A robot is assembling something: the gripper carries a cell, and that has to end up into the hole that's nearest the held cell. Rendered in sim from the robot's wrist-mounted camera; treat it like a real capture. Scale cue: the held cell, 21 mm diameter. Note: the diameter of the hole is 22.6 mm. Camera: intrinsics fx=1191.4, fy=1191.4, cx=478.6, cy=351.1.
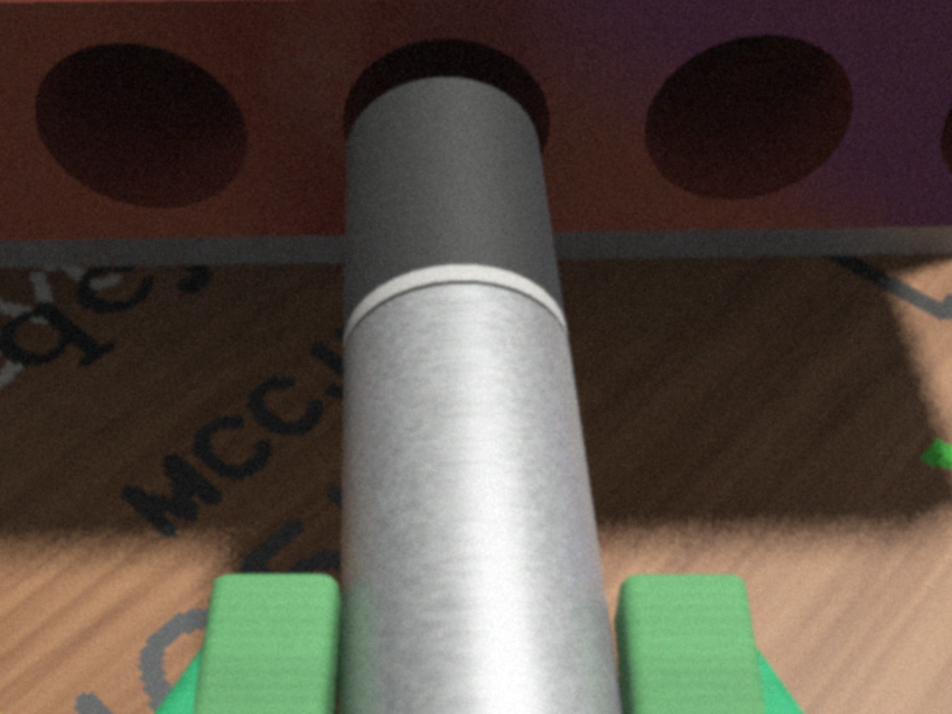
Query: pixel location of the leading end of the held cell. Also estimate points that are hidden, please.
(442, 154)
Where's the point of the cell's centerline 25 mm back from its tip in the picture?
(454, 325)
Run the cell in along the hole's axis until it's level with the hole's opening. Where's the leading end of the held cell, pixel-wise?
(442, 141)
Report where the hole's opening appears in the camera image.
(446, 126)
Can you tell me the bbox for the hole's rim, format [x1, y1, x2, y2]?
[342, 39, 549, 203]
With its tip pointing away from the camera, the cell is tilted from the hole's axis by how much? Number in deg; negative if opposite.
-0.5
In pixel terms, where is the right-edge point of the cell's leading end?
(538, 151)
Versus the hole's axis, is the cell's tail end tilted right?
Yes
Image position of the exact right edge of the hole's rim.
(549, 126)
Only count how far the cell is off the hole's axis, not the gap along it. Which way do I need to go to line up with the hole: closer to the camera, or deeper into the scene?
Closer to the camera.
